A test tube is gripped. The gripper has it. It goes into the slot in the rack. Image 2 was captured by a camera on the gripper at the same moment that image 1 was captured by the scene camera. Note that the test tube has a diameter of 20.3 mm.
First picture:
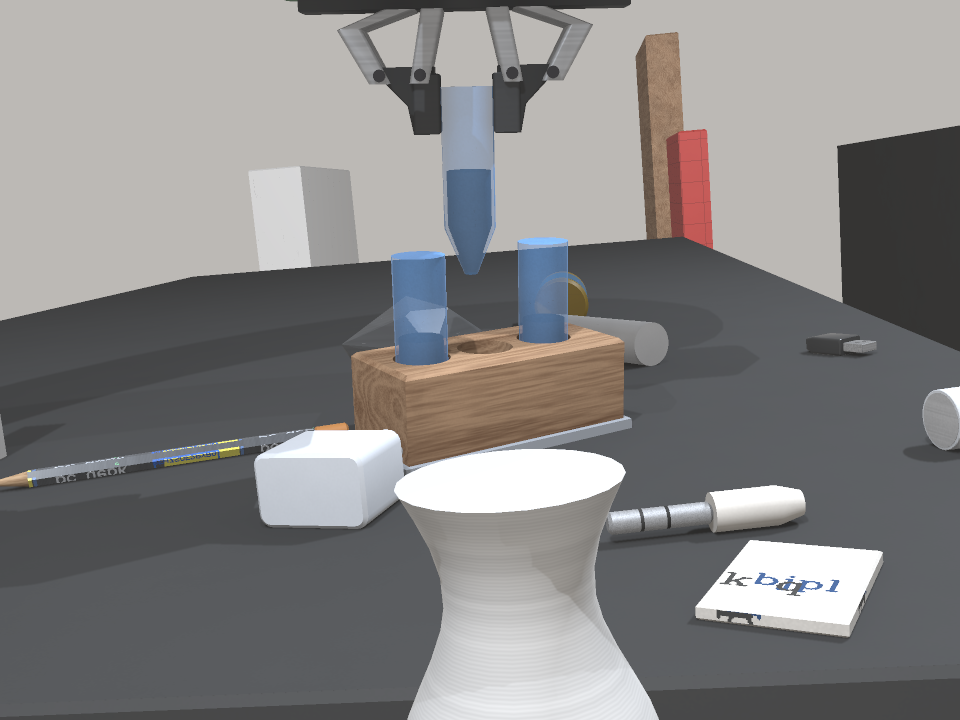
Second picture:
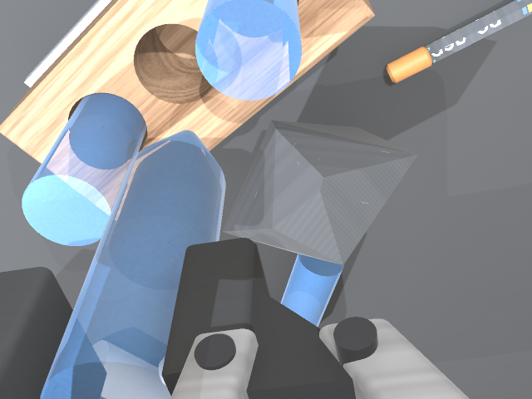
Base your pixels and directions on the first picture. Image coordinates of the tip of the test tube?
(471, 273)
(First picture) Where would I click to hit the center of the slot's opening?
(484, 347)
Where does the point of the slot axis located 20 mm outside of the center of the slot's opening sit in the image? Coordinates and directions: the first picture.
(483, 297)
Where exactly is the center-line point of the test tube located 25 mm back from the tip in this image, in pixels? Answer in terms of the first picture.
(469, 210)
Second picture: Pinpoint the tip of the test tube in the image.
(187, 139)
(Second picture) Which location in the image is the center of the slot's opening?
(176, 65)
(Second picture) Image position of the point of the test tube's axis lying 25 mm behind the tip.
(171, 202)
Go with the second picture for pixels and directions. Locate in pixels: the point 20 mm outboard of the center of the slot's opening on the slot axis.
(164, 98)
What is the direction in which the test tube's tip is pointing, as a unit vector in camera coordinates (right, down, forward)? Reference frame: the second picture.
[0.01, -0.58, 0.82]
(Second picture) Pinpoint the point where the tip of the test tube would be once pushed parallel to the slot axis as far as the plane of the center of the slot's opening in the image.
(200, 88)
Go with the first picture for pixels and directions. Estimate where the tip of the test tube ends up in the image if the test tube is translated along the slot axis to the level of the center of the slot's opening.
(472, 342)
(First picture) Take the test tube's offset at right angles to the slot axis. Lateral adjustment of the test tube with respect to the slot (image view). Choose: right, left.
Right
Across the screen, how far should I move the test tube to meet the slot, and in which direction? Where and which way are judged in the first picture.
4.7 mm to the right
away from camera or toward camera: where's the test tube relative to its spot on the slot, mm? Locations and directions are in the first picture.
away from camera, 7.5 mm
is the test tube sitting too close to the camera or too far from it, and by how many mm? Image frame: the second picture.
too far from the camera, 4.0 mm
